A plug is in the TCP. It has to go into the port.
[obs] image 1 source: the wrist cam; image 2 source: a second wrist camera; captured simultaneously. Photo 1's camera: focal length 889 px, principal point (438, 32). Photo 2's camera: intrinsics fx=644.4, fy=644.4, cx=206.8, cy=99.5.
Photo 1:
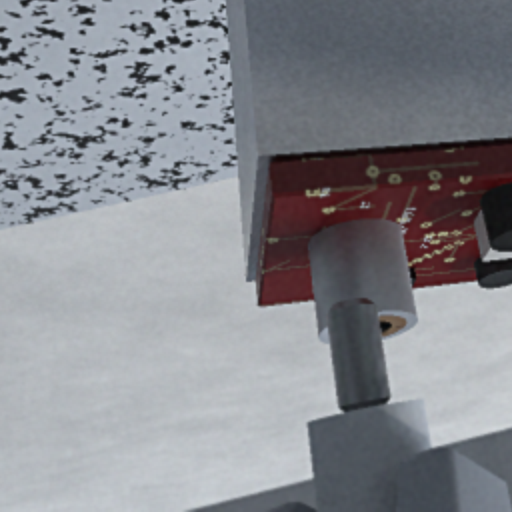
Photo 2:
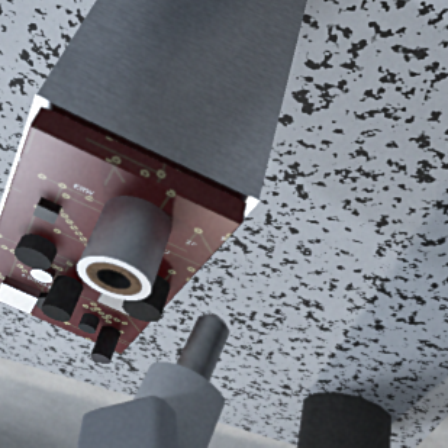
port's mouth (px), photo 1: (368, 329)
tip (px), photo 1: (350, 302)
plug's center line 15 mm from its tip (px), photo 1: (371, 453)
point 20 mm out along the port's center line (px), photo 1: (394, 505)
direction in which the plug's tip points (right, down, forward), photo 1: [-0.19, -0.89, 0.42]
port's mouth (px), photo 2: (113, 279)
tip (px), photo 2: (215, 321)
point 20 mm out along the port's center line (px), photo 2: (64, 403)
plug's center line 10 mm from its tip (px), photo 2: (189, 380)
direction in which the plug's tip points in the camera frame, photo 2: [0.39, -0.62, 0.68]
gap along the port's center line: 2.0 mm
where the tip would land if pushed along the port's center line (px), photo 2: (218, 310)
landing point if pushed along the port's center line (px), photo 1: (347, 284)

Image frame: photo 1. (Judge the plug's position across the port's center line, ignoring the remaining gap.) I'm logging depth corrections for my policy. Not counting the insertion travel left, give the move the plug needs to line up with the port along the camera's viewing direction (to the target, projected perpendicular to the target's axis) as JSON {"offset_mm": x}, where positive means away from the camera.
{"offset_mm": 17.4}

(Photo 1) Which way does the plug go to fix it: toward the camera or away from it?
Away from the camera, 17.4 mm.

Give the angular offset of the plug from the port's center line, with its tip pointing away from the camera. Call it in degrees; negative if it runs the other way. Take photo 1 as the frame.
-9

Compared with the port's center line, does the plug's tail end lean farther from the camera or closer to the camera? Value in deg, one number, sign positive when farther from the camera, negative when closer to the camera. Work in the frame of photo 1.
9
